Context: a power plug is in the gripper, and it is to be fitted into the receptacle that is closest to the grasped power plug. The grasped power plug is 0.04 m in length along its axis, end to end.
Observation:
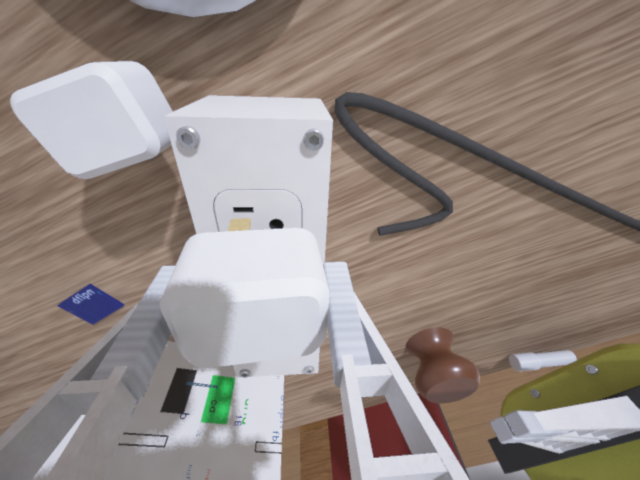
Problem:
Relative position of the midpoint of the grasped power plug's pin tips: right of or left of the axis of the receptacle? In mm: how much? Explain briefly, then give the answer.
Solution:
Tip at (258, 234), receptacle at (260, 225)
Gap along the axis ≈ 5.1 mm
Pushed straight in, it lands at (260, 227)
Its miss has a component of 0.5 px right
Scale that way ≈ 2.82 px/mm
Offset = 0.5 / 2.82 = 0.2 mm
Answer: 0.2 mm right

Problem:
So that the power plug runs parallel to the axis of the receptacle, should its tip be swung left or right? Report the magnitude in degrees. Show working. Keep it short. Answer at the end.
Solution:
Tip at (258, 234)
30 mm back along its center line: (254, 299)
If it were straight, that would be at (245, 300)
The difference has a component of 9.0 px right
At about 4.0 px/mm, that's 9.0 / 4.0 = 2.2 mm
Its tail end leans asin(2.2 / 30) = 4° that way, so its tip points left
Answer: 4° right

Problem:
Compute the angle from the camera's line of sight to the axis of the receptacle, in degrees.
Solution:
32

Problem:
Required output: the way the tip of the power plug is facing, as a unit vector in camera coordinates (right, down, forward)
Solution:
[-0.15, -0.57, 0.81]

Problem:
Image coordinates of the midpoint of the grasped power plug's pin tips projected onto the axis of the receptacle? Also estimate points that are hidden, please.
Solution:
(258, 232)
